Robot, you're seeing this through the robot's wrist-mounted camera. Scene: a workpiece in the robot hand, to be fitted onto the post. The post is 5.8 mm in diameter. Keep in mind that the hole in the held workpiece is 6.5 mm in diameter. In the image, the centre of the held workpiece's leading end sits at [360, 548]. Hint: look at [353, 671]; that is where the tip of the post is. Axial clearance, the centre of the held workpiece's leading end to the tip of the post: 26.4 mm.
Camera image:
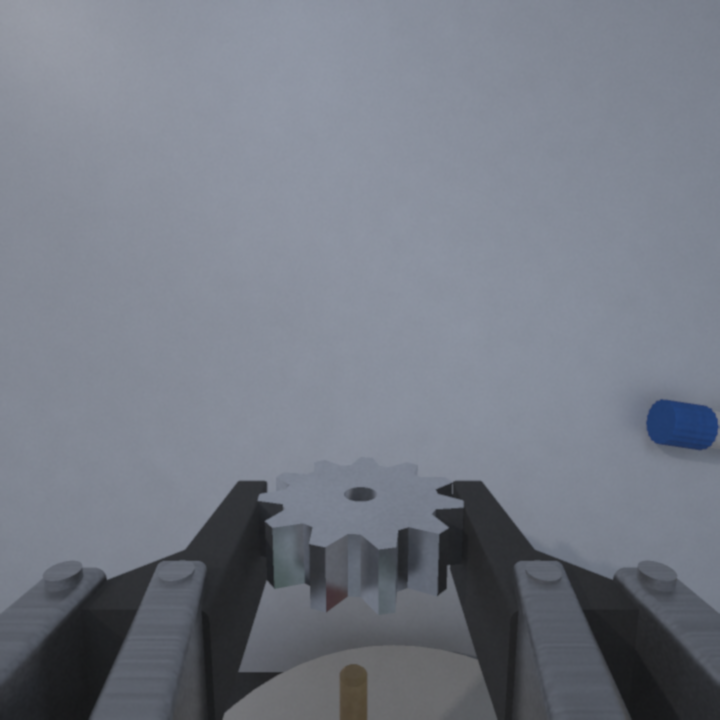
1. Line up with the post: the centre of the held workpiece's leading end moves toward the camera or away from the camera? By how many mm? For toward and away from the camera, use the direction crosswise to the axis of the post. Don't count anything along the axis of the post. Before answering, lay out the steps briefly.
Leading end at [360, 548], post at [353, 671]
Gap along the axis ≈ 26.4 mm
Pushed straight on, it lands at [360, 664]
Its miss has a component of 6.4 px away from the camera
Scale that way ≈ 3.84 px/mm
Offset = 6.4 / 3.84 = 1.7 mm
=> toward, 1.7 mm

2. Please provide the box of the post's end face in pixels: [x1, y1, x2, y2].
[344, 663, 362, 678]

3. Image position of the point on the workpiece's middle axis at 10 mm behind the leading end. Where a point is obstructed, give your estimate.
[360, 500]

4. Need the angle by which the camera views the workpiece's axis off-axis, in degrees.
59°

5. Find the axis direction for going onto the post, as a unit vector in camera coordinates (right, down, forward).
[0.00, 0.99, 0.17]

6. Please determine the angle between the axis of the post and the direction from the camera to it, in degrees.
48°

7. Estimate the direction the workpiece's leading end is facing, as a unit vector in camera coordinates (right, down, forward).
[0.00, 0.99, 0.17]
